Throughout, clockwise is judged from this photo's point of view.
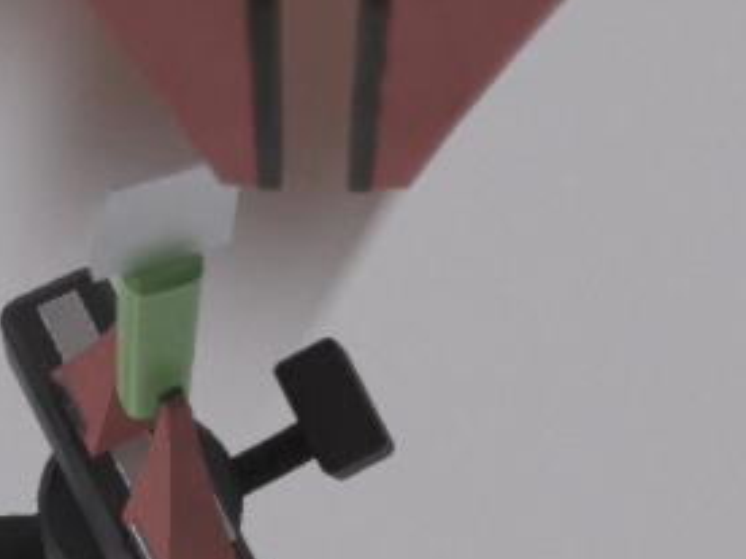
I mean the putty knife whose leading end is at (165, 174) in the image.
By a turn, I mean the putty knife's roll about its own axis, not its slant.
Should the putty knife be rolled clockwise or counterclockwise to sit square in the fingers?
counterclockwise

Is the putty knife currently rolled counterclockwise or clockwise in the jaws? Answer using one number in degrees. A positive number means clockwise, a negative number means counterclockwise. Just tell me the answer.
9

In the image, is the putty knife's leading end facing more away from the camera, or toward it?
toward
